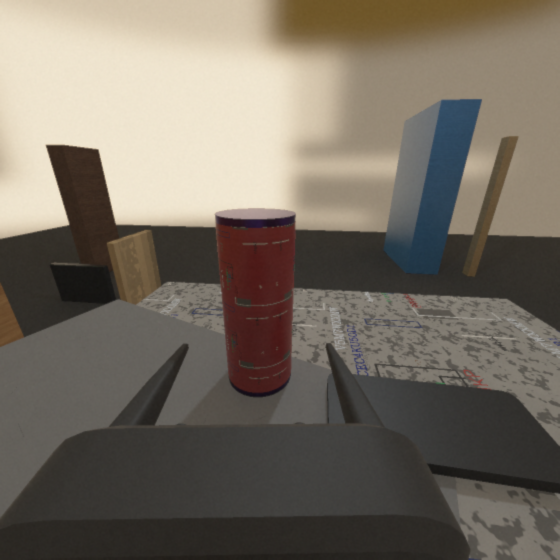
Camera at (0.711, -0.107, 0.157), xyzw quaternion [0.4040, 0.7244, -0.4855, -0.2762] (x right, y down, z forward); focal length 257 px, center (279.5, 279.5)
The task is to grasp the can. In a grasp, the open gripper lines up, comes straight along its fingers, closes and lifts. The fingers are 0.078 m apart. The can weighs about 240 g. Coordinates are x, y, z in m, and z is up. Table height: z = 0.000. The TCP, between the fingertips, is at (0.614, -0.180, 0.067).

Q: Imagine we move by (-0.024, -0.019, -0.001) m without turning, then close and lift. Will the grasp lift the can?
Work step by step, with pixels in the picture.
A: Open fingertips: (198, 319) and (313, 319)
Their height above the table: 0.066 m
Way in: clear.
The fingers overlap it by 0.004 m from their tips.
They meet a corner or a slope.
That's too steep for friction to hold.
Answer: No.

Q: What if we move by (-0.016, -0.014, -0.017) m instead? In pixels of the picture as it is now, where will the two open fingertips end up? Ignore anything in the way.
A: (196, 348) and (313, 347)

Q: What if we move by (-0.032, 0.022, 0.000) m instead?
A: (253, 330) and (377, 330)

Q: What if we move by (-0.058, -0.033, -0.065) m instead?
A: (224, 360) and (310, 360)

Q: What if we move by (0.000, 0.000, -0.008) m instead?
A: (190, 357) and (324, 356)

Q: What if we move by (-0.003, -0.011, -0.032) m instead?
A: (187, 378) and (308, 377)

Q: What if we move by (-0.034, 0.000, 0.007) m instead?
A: (229, 310) and (346, 310)

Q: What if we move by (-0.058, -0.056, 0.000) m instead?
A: (198, 289) and (290, 289)
